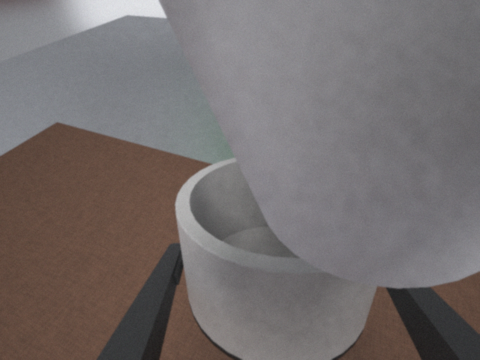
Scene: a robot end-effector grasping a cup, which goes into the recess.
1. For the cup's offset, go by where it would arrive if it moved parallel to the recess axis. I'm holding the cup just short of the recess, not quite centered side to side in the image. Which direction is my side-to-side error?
Rightward.
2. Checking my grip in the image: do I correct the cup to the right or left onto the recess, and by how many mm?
Left, 23.0 mm
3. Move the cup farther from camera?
Yes
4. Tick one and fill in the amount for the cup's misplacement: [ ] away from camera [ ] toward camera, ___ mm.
Toward camera, 16.4 mm
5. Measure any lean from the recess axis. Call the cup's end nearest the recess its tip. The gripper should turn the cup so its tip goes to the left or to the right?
So the tip goes to the left.
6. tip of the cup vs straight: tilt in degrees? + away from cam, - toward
+21°
